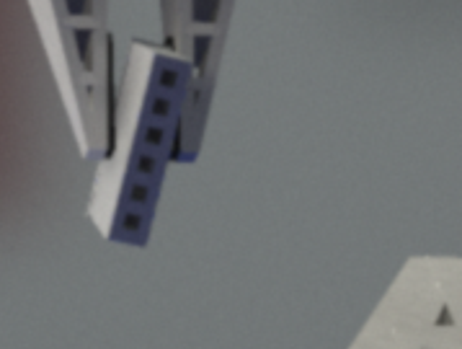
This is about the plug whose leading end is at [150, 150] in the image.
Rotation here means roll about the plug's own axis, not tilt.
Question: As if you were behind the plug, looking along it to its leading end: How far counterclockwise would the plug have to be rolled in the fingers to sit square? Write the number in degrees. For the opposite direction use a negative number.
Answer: -10

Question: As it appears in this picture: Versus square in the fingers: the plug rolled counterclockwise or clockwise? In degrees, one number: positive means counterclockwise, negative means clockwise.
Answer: -10
